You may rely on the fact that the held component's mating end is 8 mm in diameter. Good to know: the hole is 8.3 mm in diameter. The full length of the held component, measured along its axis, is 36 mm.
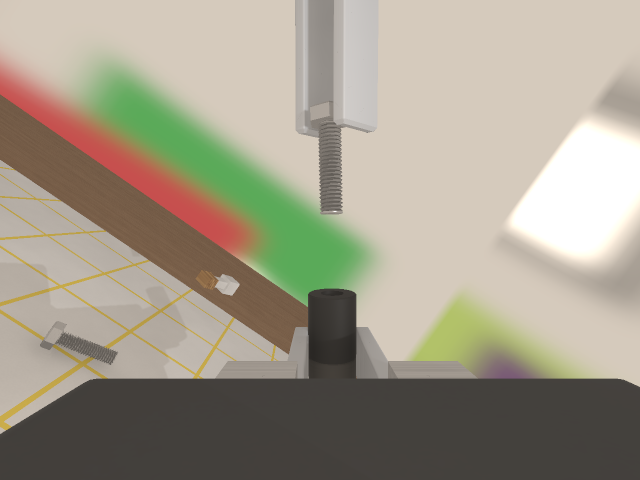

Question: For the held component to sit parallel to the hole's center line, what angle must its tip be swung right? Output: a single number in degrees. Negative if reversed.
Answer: -1

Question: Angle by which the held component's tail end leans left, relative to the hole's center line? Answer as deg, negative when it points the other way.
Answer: 1

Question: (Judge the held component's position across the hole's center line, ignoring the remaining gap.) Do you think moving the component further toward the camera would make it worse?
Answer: Yes

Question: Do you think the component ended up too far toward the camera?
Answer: Yes
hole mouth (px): (332, 293)
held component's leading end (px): (331, 213)
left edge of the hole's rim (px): (320, 293)
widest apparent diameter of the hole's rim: 23 px
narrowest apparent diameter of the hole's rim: 5 px
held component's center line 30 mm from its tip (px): (329, 124)
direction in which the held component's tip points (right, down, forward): [0.02, 1.00, -0.02]
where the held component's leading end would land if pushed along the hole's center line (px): (331, 296)
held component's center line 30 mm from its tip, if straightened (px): (331, 122)
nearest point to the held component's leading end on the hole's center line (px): (332, 213)
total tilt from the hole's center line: 5°
